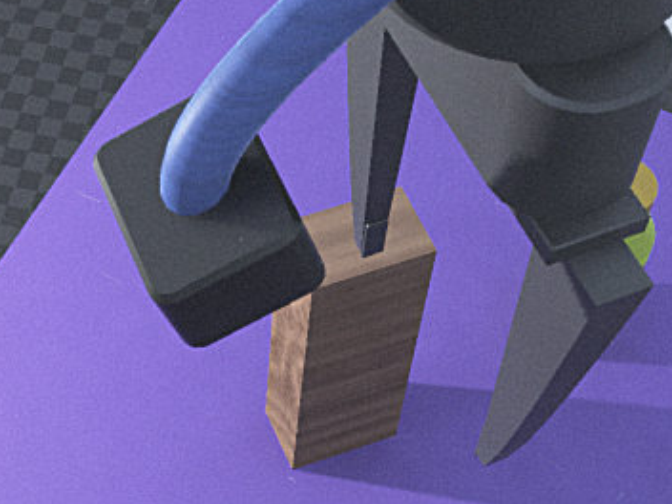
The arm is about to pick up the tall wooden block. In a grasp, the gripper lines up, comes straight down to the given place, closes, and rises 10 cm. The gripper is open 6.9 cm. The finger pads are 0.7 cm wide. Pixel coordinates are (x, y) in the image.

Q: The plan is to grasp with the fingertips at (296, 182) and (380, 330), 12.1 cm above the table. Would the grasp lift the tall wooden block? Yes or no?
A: Yes
